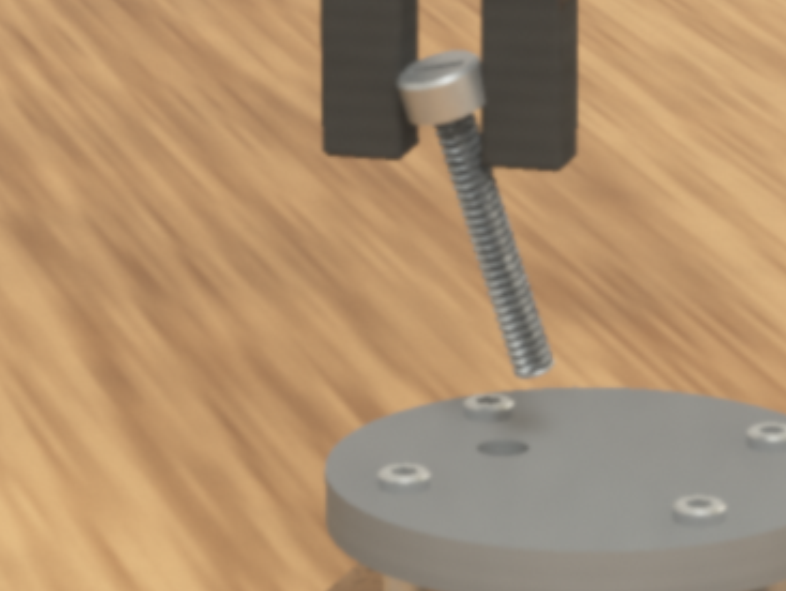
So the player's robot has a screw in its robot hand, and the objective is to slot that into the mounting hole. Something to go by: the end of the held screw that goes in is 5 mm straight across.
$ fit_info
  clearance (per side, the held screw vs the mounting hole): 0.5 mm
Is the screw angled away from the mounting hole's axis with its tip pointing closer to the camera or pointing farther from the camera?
farther
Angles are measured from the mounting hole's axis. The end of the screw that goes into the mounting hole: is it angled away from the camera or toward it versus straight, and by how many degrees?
Away from the camera, 7°
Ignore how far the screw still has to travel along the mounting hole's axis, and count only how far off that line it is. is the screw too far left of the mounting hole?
no
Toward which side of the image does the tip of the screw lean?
Right
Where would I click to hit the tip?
(534, 369)
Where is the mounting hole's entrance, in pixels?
(502, 448)
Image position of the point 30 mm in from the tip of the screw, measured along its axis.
(457, 131)
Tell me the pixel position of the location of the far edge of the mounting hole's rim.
(502, 440)
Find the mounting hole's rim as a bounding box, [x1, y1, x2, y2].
[476, 440, 529, 456]
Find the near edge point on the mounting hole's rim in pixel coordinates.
(502, 456)
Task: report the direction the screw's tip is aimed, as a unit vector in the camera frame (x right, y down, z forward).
[0.28, 0.86, 0.42]
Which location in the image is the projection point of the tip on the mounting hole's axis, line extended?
(502, 371)
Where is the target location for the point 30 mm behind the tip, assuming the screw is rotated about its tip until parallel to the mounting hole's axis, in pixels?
(535, 111)
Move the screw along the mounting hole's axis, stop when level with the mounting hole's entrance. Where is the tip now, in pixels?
(534, 445)
